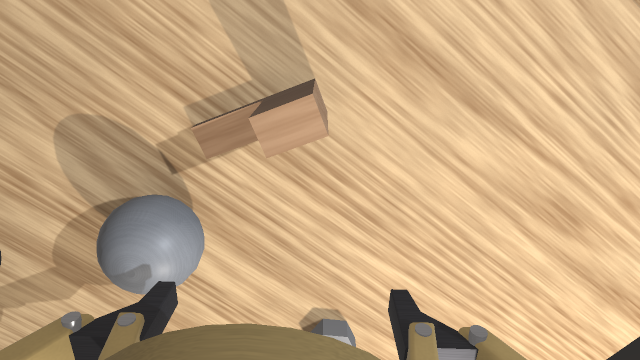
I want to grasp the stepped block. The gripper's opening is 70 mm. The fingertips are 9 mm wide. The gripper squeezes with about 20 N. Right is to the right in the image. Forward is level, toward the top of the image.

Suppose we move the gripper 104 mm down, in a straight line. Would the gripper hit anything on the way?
No.

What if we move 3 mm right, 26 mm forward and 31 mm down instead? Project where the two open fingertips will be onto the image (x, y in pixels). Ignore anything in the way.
(204, 184) and (388, 190)

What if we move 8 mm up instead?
(168, 310) and (393, 318)

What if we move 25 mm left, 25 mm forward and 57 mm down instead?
(159, 163) and (316, 169)

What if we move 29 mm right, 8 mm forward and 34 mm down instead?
(276, 222) and (448, 228)

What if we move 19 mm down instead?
(194, 260) and (381, 267)

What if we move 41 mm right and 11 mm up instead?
(299, 317) and (530, 325)

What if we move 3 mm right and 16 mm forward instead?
(179, 251) and (403, 259)
